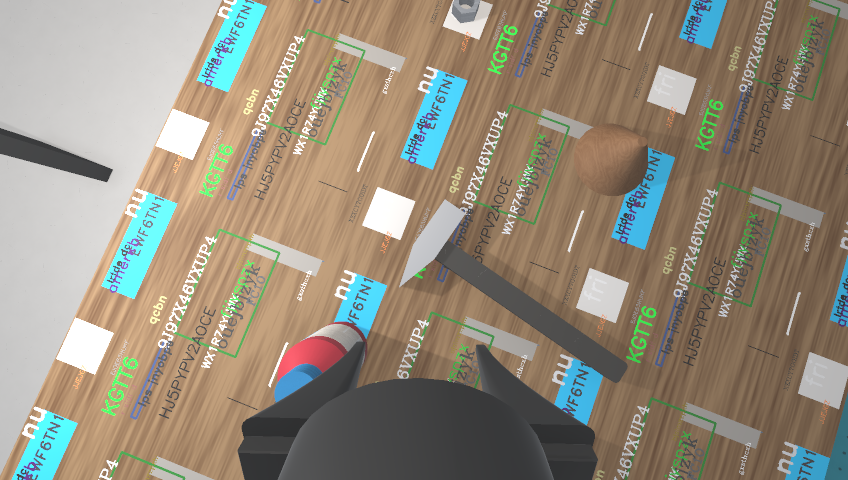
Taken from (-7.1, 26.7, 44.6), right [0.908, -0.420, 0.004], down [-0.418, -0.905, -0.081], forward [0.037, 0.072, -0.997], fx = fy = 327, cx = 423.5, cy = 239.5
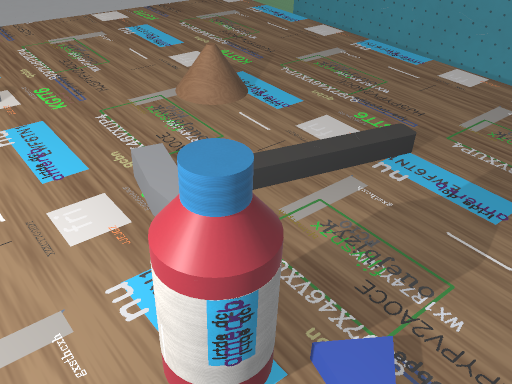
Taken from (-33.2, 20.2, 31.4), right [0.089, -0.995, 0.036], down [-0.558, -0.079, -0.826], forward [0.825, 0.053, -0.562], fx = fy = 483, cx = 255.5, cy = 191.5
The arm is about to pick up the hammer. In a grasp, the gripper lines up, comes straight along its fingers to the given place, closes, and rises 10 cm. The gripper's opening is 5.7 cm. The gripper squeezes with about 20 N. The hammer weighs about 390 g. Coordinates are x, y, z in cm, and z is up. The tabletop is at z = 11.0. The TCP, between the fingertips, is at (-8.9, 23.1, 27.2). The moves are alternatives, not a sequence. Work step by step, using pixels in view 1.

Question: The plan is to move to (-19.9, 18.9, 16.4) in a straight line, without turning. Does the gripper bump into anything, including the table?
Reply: Path of the gripper's tip: (420, 346) to (321, 419)
Height above the table: 16.2 cm to 5.4 cm
After 7.0 cm, a finger hits the bottle at (317, 388).
Answer: Yes.

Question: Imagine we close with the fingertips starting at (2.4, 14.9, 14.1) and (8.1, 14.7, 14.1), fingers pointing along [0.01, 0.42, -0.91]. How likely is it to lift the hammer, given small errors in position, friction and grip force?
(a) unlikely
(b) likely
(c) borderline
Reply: Open fingertips: (570, 340) and (627, 316)
Their height above the table: 3.1 cm
Way in: clear.
Between the pads: nothing. They close 1.3 cm short of it.
Answer: a

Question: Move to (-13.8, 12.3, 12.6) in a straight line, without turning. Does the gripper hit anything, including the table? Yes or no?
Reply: Path of the gripper's tip: (420, 346) to (422, 438)
Height above the table: 16.2 cm to 1.6 cm
Nothing is in the way.
Answer: No

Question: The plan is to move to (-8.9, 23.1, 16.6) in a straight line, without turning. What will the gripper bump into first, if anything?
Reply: Path of the gripper's tip: (420, 346) to (421, 315)
Height above the table: 16.2 cm to 5.6 cm
Nothing is in the way.
Answer: Nothing
